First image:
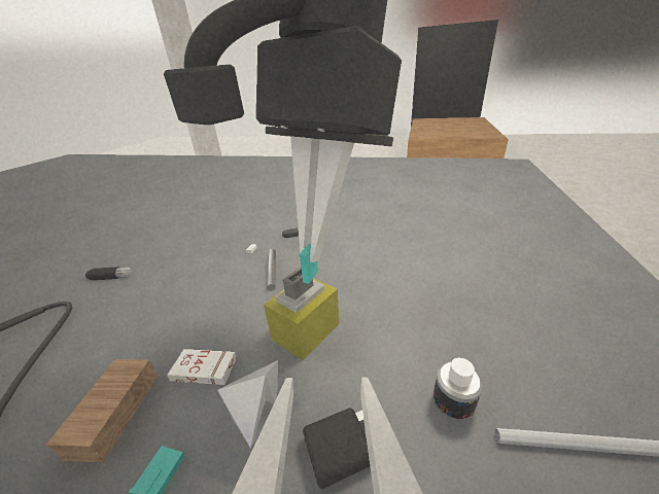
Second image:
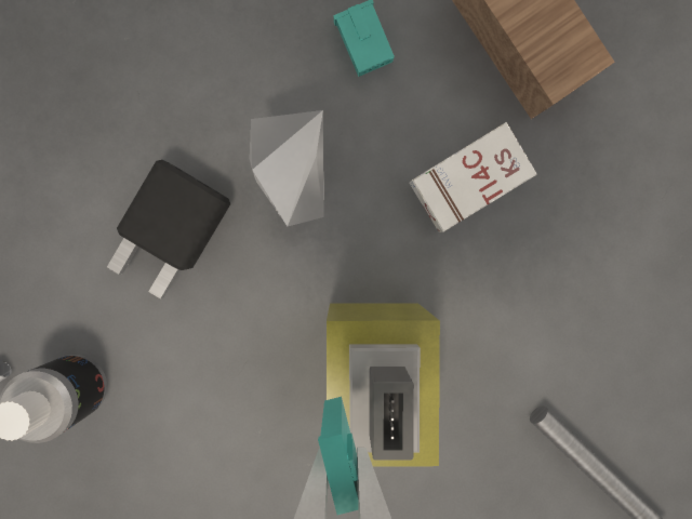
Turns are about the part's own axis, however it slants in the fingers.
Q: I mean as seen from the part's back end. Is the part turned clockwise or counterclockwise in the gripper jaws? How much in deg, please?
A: counterclockwise, 14 deg
